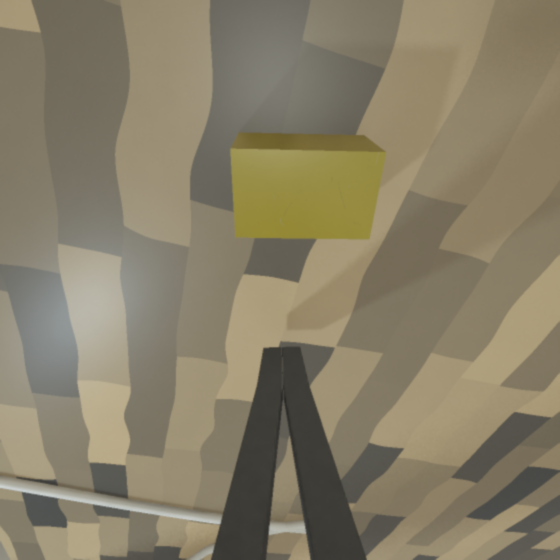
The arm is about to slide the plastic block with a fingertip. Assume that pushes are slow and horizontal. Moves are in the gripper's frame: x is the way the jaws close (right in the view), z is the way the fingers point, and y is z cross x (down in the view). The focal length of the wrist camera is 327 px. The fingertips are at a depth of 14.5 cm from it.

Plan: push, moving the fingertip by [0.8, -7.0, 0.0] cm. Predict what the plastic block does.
It slides along with almost no turn.

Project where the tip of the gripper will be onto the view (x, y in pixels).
[301, 201]

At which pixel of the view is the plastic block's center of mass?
[302, 184]

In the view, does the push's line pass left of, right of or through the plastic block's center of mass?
Through it
